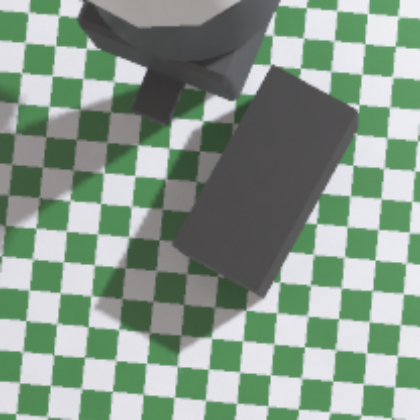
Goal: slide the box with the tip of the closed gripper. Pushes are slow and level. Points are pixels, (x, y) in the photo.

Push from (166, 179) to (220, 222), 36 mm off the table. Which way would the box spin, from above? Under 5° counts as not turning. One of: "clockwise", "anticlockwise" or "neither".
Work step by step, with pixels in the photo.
In the photo, it goes mostly right.
The center of mass is at (268, 184). Projected to the push's height, it's at (265, 179).
The push's line passes below the center of mass.
Pushing right, below the center of mass, turns it counterclockwise.
Answer: anticlockwise
